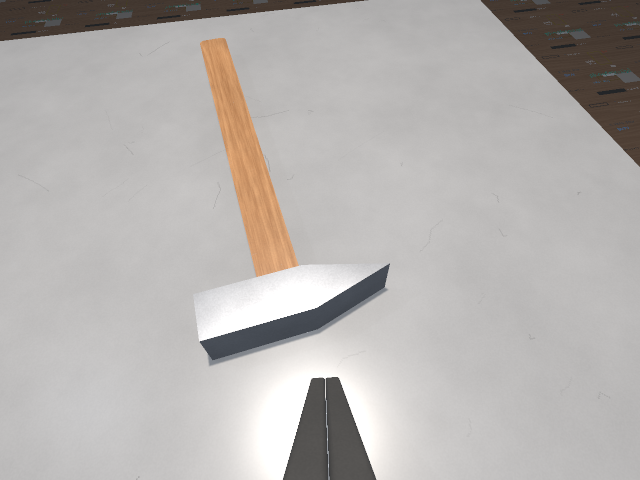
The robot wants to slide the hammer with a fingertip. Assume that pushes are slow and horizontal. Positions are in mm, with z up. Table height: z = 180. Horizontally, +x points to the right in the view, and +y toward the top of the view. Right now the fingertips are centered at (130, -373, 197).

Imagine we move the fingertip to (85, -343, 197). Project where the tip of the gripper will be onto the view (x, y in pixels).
(224, 316)

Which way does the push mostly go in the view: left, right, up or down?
left

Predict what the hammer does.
It slides, and turns clockwise by about 15° (seen from above).

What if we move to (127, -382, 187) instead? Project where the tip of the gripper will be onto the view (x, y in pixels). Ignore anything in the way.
(320, 415)

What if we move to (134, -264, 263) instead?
(330, 76)
